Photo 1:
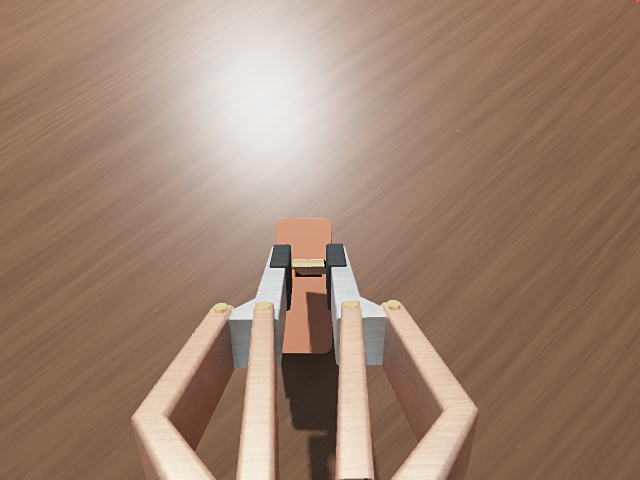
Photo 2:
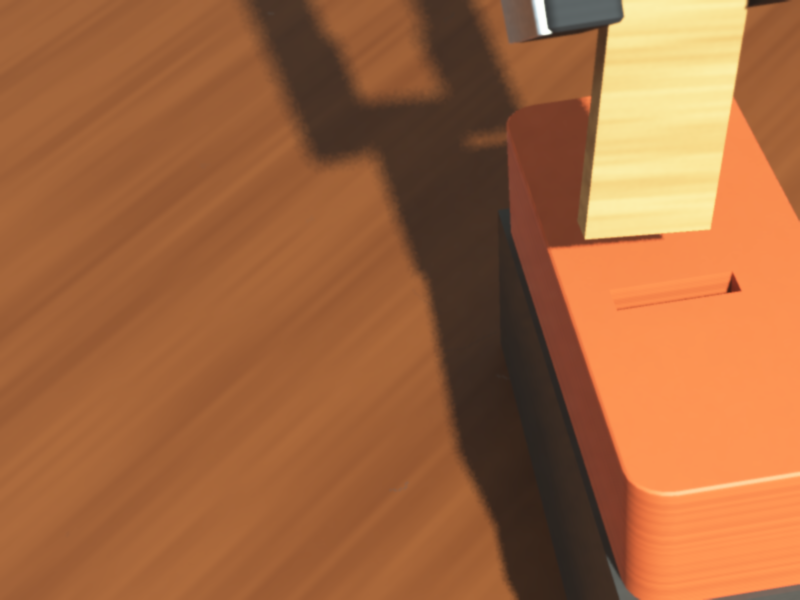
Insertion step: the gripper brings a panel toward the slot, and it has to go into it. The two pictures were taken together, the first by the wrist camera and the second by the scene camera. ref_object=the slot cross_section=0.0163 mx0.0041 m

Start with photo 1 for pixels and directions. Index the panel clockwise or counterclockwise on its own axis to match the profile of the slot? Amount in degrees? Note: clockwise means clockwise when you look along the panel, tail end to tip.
Clockwise, 1°

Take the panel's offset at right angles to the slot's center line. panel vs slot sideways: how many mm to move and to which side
4 mm, left

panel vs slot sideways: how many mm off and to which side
4 mm, right

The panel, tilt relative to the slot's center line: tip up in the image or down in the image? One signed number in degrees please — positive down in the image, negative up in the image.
-1

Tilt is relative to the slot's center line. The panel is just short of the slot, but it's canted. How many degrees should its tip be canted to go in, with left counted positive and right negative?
+6°
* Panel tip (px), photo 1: [315, 271]
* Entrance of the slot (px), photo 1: [308, 273]
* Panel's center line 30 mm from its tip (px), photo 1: [309, 265]
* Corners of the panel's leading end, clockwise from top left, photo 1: [301, 268], [329, 267], [329, 274], [301, 274]
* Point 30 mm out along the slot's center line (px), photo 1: [307, 267]
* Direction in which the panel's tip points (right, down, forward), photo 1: [0.09, 0.17, 0.98]
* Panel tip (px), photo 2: [643, 226]
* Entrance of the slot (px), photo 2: [675, 290]
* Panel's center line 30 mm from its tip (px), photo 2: [673, 11]
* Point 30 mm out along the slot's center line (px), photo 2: [682, 95]
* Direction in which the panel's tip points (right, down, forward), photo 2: [-0.02, 0.78, 0.62]
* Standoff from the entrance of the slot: 11 mm
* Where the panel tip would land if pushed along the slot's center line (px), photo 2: [642, 296]
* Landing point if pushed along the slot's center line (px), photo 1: [315, 273]

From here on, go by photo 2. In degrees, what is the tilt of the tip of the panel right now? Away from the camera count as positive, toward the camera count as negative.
-3°

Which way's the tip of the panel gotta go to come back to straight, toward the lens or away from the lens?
Away
